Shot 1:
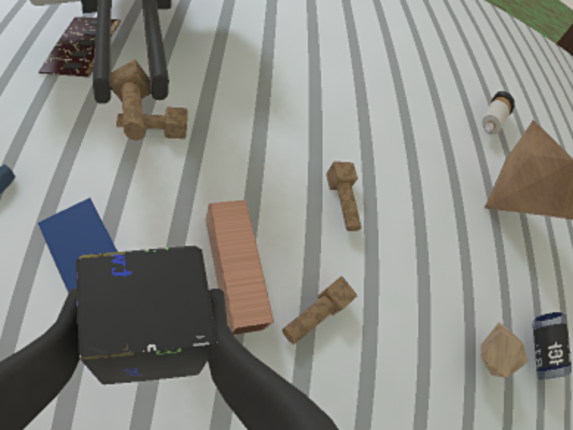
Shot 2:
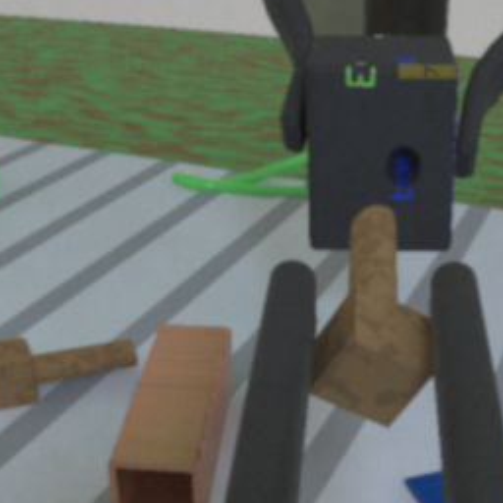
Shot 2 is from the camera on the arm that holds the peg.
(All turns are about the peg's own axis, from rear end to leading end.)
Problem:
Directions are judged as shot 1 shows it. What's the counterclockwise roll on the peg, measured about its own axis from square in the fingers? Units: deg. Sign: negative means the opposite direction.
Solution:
31
